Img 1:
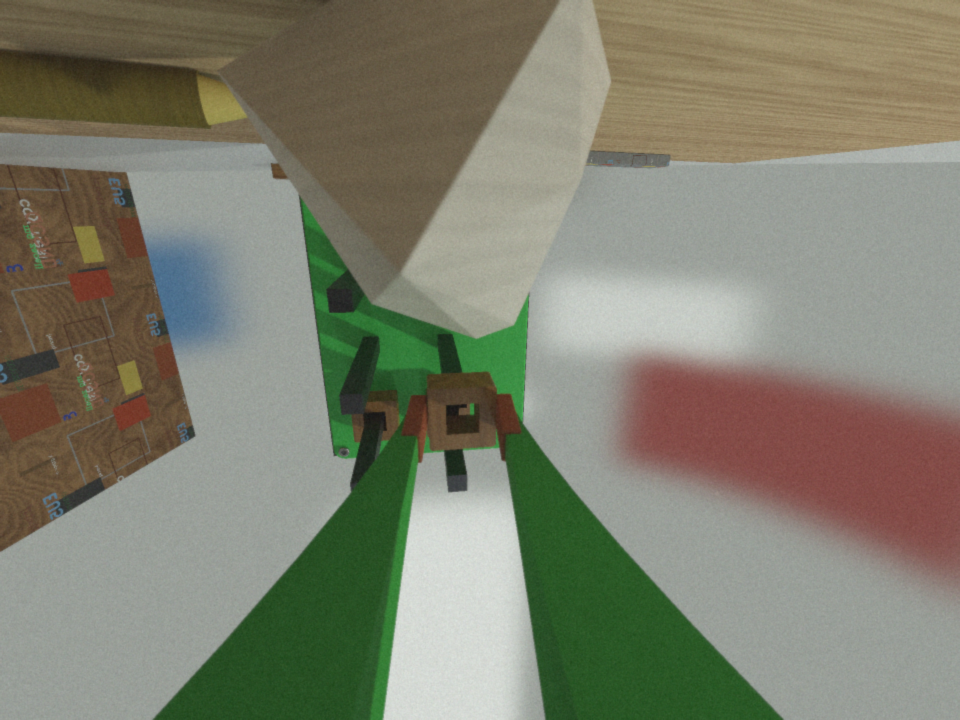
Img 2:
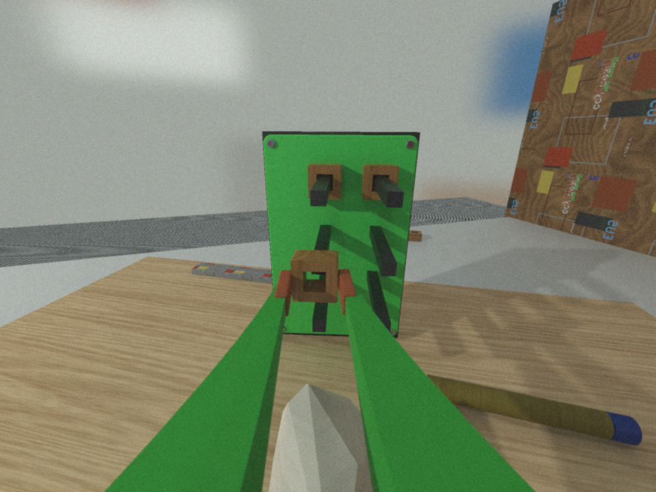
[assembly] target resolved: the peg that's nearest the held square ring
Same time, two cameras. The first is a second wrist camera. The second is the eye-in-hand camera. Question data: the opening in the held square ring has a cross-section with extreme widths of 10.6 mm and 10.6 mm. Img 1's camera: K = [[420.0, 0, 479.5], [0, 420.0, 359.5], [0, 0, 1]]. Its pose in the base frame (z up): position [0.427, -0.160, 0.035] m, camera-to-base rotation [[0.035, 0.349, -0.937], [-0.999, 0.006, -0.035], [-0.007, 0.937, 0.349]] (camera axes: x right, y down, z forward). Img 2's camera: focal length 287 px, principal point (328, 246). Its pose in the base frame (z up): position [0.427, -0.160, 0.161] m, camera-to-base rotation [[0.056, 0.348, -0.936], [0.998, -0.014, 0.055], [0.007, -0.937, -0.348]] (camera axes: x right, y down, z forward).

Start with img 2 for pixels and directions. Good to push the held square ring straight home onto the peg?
Yes. It's lined up and straight, so slide it straight on.
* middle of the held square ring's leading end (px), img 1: (458, 401)
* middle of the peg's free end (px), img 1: (456, 398)
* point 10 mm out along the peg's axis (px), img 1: (458, 412)
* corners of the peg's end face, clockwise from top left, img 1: (445, 389), (466, 388), (467, 407), (445, 409)
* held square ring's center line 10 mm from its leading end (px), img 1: (461, 414)
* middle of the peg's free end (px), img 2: (318, 267)
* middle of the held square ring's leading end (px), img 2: (316, 269)
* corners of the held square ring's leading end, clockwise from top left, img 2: (294, 249), (338, 250), (337, 289), (296, 288)
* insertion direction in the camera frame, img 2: [0.04, -0.35, 0.94]
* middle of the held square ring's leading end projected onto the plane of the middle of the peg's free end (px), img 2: (317, 267)
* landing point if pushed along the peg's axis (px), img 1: (458, 398)
